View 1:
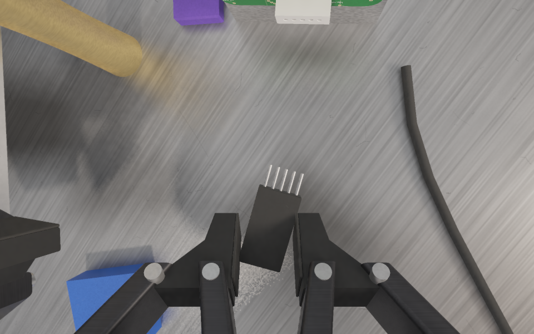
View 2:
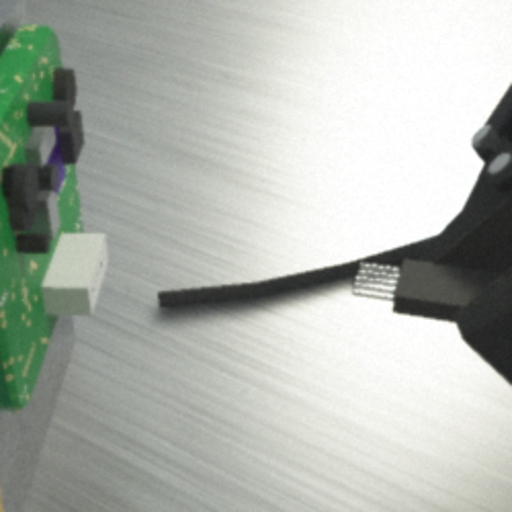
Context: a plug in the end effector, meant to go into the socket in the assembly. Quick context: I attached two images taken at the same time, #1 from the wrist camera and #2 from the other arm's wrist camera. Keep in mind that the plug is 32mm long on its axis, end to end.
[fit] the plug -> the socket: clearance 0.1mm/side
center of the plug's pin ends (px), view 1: [286, 169]
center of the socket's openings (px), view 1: [302, 20]
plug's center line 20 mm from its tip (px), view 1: [269, 229]
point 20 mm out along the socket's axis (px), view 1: [297, 87]
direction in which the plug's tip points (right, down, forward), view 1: [0.27, -0.96, -0.11]
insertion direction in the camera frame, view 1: [0.07, -0.99, -0.07]
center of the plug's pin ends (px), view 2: [356, 279]
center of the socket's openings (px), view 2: [98, 273]
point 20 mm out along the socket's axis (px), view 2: [211, 276]
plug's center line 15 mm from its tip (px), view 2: [443, 292]
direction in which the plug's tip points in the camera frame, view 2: [-0.97, -0.14, 0.22]
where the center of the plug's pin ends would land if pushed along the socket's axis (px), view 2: [96, 273]
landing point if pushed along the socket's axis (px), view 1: [298, 18]
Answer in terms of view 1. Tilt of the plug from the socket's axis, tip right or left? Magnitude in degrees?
12 degrees right
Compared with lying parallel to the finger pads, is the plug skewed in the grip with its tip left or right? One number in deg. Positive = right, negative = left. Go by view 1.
16
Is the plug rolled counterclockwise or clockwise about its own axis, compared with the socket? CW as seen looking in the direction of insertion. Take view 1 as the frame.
clockwise
